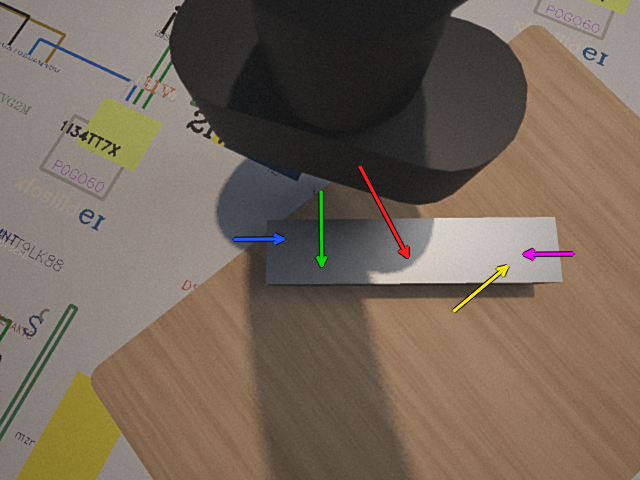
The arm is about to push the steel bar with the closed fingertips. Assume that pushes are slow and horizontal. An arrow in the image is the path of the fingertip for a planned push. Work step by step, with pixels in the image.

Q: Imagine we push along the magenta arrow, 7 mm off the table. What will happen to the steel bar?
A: Center of mass: (406, 253)
Path: (572, 253) to (524, 254)
The line of the push goes through the center of mass.
That leaves almost no lever to turn it.
Answer: It slides along with almost no turn.
